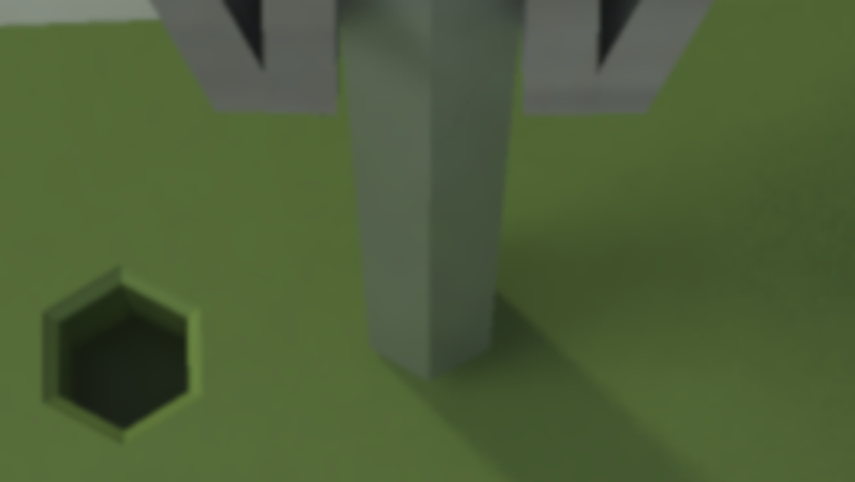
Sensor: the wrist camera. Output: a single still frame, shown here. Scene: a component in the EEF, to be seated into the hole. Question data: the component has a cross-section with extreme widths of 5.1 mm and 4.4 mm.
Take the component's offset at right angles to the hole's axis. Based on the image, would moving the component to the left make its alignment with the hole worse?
No
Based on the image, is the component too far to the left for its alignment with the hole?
No
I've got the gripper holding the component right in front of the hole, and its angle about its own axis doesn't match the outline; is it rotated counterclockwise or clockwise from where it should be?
It's rotated 3° clockwise from where it should be.
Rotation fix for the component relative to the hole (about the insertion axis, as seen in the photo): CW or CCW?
CCW
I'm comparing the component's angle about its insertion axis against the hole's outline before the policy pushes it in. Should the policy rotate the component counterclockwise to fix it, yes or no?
Yes.
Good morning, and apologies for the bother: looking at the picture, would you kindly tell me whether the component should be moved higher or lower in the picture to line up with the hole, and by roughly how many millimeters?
Lower, by 1.4 mm
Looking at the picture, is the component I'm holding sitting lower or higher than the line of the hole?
higher
